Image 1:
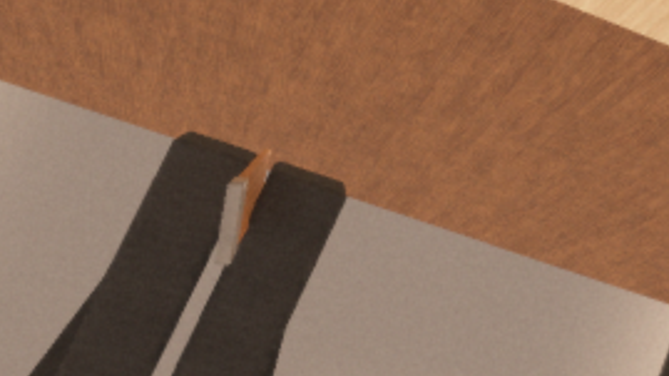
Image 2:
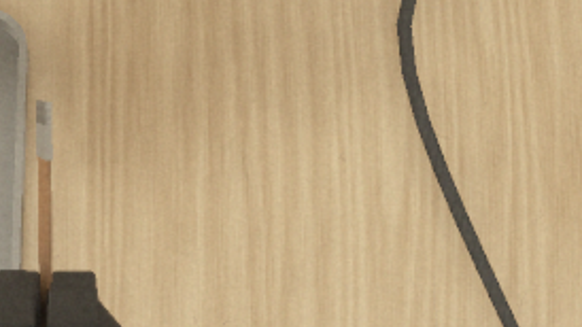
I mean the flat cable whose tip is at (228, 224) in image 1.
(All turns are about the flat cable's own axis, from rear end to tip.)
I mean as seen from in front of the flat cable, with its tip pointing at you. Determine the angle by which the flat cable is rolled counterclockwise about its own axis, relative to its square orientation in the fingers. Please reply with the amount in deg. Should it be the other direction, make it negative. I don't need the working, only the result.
16
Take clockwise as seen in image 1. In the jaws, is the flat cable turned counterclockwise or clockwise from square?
counterclockwise
